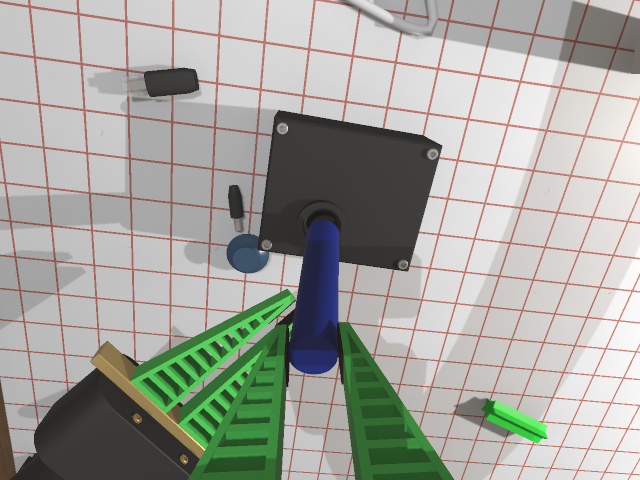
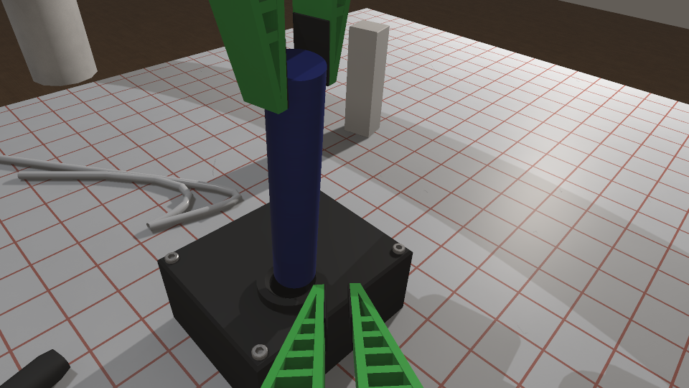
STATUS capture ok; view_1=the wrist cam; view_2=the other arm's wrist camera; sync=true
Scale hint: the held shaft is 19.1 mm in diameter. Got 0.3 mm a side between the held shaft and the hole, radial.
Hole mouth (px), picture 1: (321,226)
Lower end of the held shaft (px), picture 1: (323,234)
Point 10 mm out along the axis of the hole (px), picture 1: (322,232)
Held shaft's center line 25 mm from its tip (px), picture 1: (321,255)
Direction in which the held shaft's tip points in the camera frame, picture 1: [0.04, -0.46, 0.89]
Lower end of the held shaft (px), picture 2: (294,270)
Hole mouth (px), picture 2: (290,278)
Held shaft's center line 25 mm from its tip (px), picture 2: (294,234)
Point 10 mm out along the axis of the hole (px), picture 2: (289,263)
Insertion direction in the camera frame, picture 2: [-0.04, 0.79, 0.61]
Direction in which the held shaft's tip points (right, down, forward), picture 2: [-0.08, 0.71, 0.70]
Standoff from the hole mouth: 0.007 m
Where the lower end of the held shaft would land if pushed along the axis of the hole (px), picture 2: (295,280)
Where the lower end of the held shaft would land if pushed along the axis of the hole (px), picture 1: (322,230)

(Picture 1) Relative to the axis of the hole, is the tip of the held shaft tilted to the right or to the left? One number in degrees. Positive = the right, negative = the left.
5

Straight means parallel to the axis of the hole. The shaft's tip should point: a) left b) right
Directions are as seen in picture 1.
a

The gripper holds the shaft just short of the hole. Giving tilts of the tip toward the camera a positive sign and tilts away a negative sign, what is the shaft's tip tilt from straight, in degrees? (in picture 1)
+5°

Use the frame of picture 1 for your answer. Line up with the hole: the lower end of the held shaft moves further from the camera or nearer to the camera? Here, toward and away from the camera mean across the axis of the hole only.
Nearer

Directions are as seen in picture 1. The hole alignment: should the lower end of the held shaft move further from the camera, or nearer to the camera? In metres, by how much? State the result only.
0.002 m nearer
